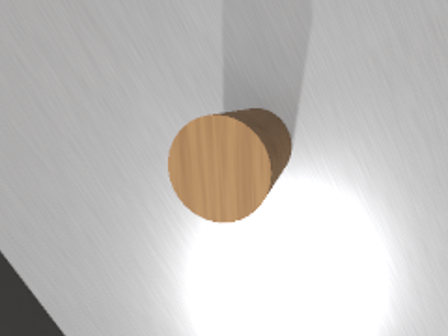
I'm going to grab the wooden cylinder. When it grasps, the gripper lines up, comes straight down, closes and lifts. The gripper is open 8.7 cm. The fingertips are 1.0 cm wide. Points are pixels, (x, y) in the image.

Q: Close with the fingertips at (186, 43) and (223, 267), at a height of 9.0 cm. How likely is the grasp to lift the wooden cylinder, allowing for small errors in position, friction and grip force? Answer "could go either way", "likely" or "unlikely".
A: could go either way
